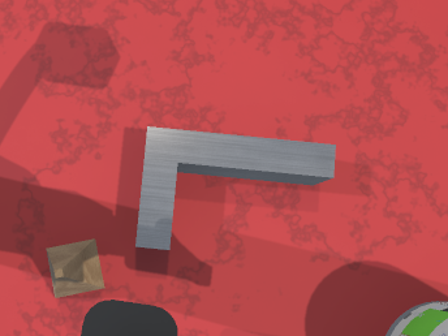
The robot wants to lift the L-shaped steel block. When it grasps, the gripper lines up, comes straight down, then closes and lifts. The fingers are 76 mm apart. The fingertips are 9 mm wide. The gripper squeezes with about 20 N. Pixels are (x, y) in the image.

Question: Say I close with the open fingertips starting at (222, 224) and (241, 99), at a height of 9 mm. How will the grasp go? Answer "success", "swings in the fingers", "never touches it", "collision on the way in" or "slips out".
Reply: success
